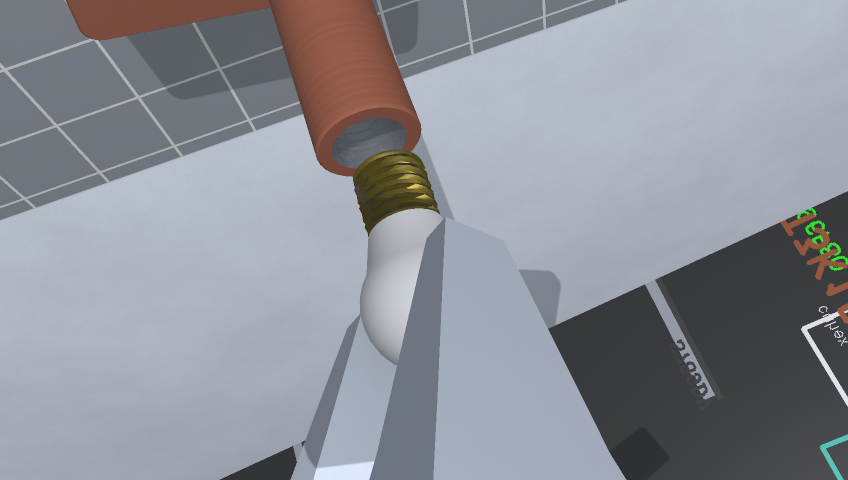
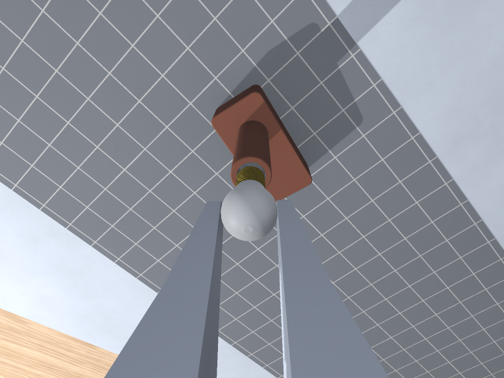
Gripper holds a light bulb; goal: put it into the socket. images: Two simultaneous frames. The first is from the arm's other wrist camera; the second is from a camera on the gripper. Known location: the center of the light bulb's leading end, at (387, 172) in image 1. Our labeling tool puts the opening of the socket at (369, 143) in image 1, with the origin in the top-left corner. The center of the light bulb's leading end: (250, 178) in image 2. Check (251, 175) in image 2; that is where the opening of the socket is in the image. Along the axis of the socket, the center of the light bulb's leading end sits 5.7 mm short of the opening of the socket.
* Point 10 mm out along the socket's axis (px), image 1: (386, 192)
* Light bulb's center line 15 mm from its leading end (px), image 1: (411, 248)
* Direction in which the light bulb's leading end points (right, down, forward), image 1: [-0.26, -0.81, 0.52]
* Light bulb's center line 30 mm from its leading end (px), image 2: (248, 221)
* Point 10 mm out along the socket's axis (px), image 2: (250, 186)
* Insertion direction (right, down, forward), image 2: [0.02, -0.47, 0.88]
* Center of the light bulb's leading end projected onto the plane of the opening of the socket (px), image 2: (251, 172)
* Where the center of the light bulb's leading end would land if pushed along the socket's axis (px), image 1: (377, 144)
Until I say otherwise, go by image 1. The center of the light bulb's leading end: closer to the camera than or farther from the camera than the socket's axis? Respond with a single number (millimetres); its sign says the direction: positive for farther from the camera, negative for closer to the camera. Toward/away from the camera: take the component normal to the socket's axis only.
+1.0
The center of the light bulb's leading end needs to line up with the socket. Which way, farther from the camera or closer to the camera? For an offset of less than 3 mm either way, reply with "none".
none
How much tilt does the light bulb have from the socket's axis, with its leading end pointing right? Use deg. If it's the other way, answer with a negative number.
+2
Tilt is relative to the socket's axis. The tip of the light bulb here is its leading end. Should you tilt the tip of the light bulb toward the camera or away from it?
toward
